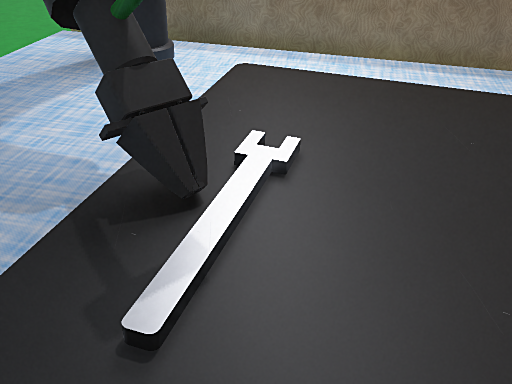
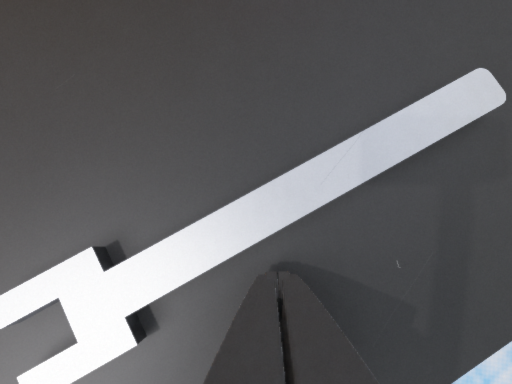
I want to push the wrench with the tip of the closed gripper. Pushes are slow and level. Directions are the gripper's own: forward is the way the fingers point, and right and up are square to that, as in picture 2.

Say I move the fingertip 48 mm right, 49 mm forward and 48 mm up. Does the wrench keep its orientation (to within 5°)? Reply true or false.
false

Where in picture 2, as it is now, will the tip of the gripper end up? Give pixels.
(368, 141)

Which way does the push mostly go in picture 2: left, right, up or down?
up

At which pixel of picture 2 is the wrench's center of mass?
(248, 220)

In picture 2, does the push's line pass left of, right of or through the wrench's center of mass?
Right of it
